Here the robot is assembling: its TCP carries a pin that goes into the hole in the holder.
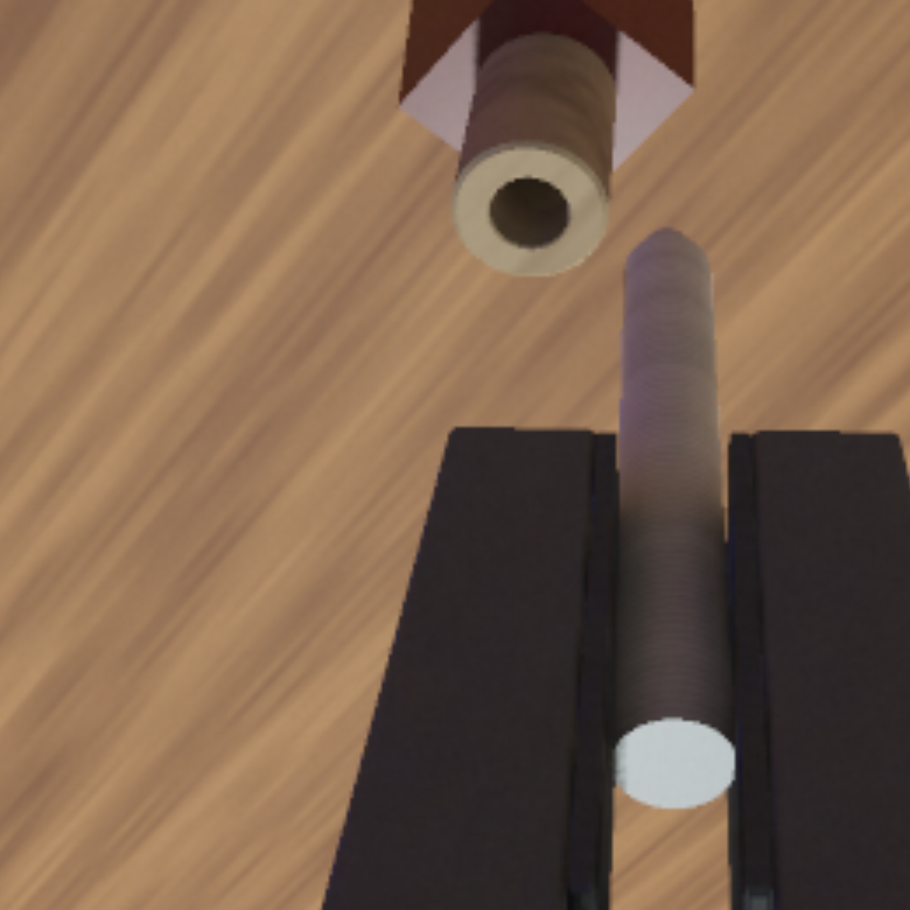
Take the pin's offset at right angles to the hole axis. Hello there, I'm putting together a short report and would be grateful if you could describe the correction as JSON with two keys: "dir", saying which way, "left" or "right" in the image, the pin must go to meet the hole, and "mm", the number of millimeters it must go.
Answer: {"dir": "left", "mm": 9}
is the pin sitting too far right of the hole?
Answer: yes
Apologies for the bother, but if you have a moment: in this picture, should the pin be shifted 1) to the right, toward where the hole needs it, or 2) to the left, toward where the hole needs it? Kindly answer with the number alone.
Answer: 2
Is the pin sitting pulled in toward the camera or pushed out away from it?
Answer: Pulled in toward the camera, 6 mm.
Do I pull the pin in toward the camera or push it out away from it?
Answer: Push it out away from the camera, 6 mm.
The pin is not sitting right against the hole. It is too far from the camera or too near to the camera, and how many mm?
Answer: Too near to the camera, by 6 mm.
